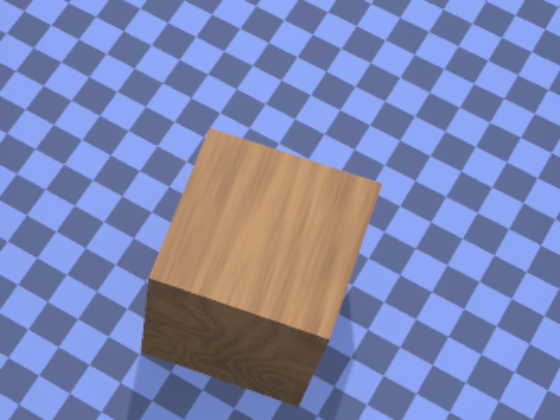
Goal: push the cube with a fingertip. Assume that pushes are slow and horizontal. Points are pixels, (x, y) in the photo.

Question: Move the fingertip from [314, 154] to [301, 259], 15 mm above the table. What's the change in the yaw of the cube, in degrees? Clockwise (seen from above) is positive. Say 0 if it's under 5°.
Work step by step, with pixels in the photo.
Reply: In the photo, it goes mostly down.
The center of mass is at [255, 271]. Projected to the push's height, it's at [249, 291].
The push's line passes right of the center of mass.
Pushing down, right of the center of mass, turns it clockwise.
Answer: 32
